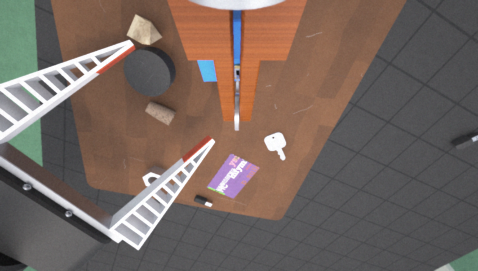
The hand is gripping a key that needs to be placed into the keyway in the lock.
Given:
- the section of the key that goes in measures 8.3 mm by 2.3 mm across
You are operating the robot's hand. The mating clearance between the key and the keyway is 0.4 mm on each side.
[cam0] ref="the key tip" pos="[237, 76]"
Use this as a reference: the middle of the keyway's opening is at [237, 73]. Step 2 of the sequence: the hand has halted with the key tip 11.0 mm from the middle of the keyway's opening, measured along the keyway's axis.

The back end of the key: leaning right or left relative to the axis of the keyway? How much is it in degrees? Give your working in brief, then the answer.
Tip at [237, 76]
50 mm back along its center line: [236, 125]
If it were straight, that would be at [237, 125]
The difference has a component of 0.9 px left
At about 1.17 px/mm, that's 0.9 / 1.17 = 0.8 mm
Its back end leans asin(0.8 / 50) = 1° that way, so its tip points right
Answer: Left, 1 degree

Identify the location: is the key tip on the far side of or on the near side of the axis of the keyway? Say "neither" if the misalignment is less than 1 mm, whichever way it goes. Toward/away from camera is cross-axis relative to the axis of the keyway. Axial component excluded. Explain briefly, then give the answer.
Tip at [237, 76], keyway at [237, 73]
Gap along the axis ≈ 11.0 mm
Pushed straight in, it lands at [237, 66]
Its miss has a component of 6.9 px to the near side
Scale that way ≈ 0.65 px/mm
Offset = 6.9 / 0.65 = 10.6 mm
Answer: Near side
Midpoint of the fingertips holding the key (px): [237, 110]
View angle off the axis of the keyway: 54 degrees
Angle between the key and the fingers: 88 degrees
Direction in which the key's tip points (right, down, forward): [0.02, -0.95, 0.33]
